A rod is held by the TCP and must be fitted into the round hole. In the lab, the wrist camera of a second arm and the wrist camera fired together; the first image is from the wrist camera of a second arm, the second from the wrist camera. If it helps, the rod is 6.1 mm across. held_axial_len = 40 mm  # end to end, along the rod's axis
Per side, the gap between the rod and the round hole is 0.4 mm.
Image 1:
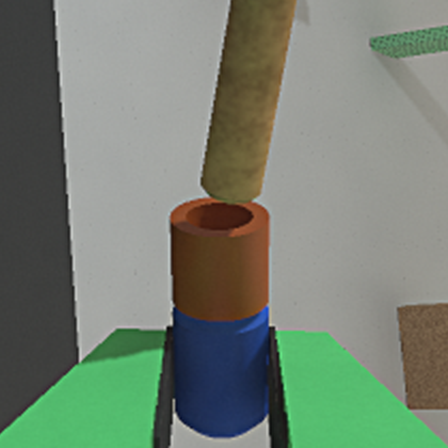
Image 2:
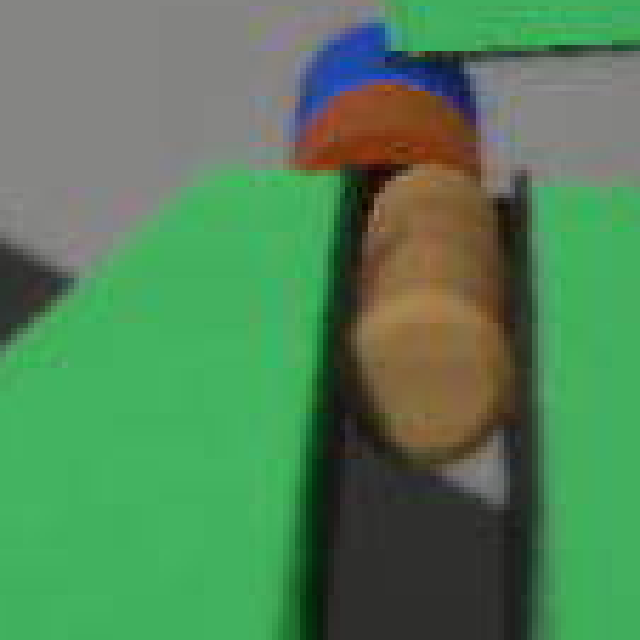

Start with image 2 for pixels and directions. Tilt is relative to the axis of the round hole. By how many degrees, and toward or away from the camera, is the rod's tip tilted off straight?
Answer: 10 degrees, away from the camera.
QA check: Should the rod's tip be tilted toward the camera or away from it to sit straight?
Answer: The tip should be tilted 10° toward the camera.
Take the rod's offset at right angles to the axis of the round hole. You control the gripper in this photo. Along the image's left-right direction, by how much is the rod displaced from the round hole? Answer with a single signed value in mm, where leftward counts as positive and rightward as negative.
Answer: -2 mm
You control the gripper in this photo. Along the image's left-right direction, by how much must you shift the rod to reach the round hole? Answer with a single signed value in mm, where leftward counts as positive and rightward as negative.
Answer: +2 mm
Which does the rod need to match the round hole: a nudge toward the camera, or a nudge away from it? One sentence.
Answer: It needs a nudge away from the camera.
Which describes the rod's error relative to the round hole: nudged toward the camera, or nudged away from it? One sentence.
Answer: It's nudged toward the camera.
